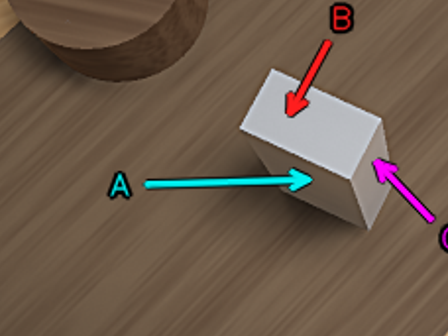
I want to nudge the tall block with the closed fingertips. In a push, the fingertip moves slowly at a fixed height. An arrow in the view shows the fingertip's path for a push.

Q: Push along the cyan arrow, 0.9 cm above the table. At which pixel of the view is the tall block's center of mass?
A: (325, 158)

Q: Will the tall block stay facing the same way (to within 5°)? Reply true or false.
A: true
